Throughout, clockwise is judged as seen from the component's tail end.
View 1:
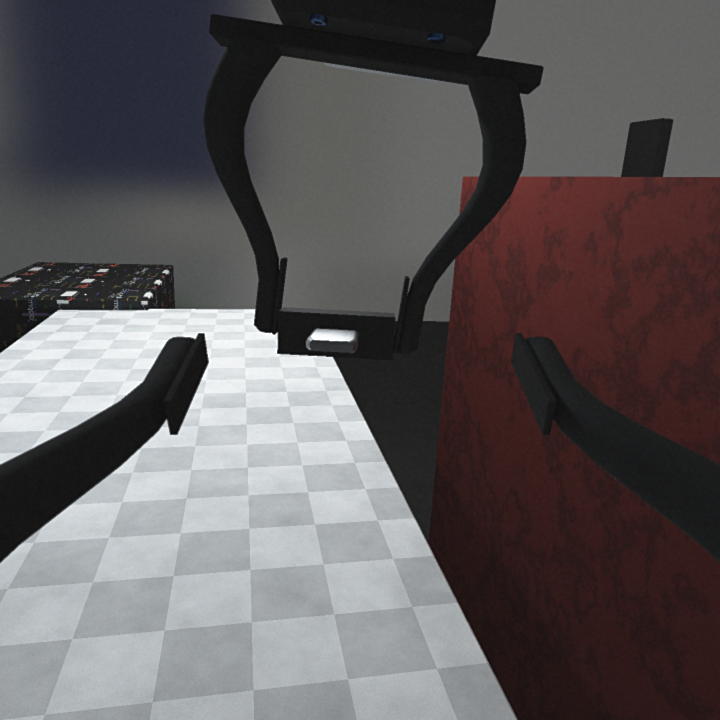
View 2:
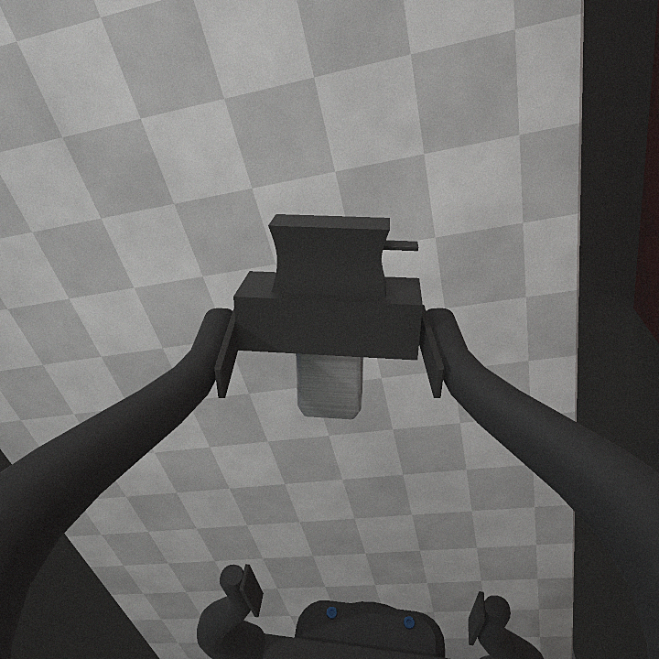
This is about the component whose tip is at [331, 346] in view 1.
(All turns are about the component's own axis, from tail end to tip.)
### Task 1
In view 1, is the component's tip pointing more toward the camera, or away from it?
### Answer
toward
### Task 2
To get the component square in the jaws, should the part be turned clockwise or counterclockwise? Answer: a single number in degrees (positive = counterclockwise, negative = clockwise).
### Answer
5.7
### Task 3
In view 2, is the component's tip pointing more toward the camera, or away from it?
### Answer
away
